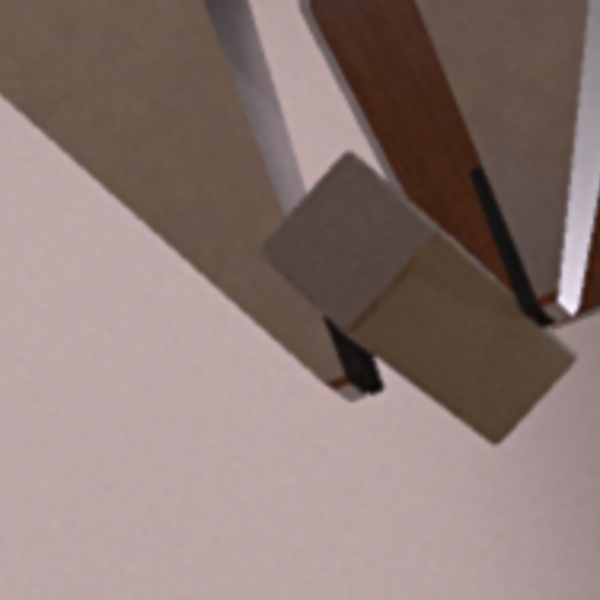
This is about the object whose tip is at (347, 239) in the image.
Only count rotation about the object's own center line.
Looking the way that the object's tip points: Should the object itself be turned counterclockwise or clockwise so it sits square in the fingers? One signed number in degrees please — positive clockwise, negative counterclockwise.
-27

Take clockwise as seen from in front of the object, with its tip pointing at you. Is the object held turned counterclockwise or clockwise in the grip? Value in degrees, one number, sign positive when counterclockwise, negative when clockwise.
27

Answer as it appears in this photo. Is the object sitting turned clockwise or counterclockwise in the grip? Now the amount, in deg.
Counterclockwise, 27 degrees

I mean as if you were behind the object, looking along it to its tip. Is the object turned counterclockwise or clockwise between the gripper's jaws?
Clockwise
